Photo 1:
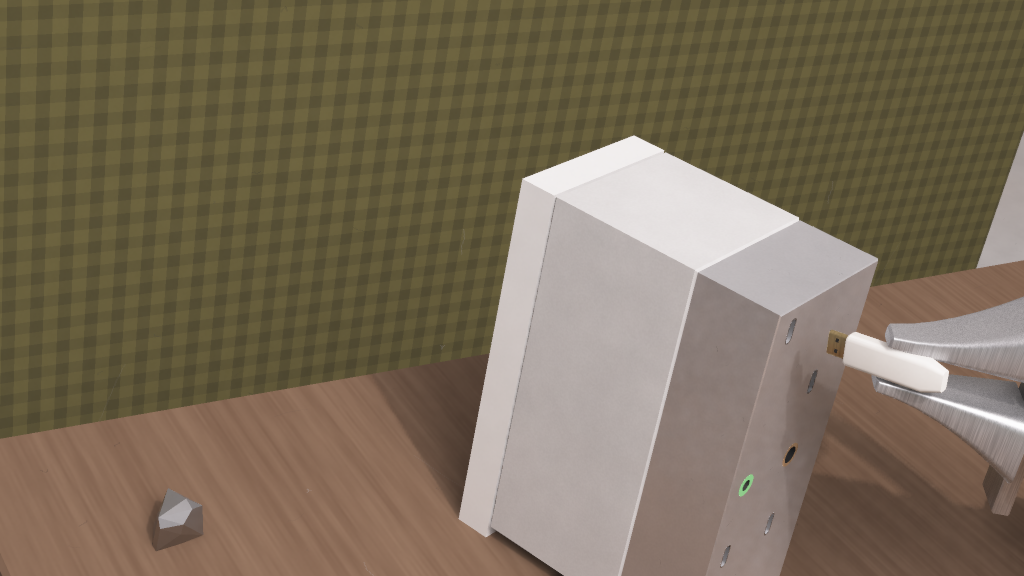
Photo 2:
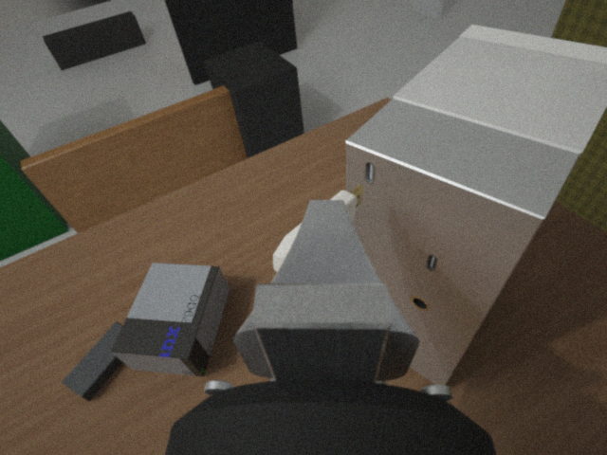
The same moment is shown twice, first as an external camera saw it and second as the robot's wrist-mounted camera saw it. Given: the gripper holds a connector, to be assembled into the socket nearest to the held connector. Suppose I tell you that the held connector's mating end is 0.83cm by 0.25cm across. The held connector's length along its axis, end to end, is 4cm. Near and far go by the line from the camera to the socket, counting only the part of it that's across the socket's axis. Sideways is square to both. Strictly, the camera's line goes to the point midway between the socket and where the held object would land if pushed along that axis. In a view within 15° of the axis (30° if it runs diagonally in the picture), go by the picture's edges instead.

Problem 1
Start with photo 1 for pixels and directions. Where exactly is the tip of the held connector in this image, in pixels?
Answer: (829, 341)

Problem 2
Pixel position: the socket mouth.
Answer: (790, 331)

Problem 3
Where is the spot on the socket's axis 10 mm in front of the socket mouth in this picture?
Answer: (817, 345)

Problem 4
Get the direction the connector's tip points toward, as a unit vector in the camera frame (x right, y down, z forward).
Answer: [-0.78, -0.29, 0.56]

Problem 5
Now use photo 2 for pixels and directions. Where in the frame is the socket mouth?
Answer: (369, 173)

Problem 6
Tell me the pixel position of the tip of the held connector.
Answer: (359, 194)

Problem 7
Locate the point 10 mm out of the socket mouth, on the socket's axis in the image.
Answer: (353, 189)

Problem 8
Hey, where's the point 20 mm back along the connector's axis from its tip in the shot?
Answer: (323, 226)

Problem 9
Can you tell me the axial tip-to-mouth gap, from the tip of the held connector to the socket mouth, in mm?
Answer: 12

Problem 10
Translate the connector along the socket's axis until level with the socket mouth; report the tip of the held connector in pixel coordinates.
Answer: (379, 174)

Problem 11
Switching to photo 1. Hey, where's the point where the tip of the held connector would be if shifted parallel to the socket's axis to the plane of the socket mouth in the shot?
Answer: (797, 324)

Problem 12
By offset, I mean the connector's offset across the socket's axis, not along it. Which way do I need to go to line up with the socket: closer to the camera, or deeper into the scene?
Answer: Closer to the camera.

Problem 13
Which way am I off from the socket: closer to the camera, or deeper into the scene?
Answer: Deeper into the scene.

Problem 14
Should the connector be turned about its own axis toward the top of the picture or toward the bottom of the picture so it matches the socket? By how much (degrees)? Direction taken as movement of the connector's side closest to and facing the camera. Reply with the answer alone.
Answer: 2° down

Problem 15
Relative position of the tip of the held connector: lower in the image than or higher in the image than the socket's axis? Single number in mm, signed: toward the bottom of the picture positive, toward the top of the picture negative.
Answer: -3

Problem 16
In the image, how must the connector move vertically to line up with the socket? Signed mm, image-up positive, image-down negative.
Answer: -3 mm

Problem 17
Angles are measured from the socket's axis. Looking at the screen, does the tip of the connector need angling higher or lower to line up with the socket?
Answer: Higher

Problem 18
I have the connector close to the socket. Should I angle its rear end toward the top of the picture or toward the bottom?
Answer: Bottom

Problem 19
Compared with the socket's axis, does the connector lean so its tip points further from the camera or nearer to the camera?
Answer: Further

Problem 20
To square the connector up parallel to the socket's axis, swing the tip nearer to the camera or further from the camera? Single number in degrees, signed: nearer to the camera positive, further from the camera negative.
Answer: 4

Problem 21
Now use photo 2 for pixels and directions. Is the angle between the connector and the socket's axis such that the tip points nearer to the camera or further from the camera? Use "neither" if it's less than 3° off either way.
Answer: Further

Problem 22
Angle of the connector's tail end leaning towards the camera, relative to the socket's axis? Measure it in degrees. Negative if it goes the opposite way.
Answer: 8
